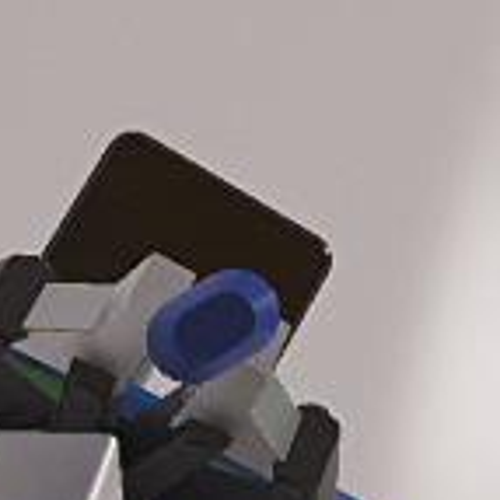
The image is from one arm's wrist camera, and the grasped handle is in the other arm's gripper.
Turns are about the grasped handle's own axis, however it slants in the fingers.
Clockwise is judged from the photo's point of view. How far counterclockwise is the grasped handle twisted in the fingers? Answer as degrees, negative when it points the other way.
-31
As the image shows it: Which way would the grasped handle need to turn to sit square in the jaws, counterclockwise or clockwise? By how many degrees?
Counterclockwise, 31°
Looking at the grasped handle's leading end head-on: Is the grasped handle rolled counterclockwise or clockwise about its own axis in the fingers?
Clockwise
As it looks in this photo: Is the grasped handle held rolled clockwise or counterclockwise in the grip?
Clockwise
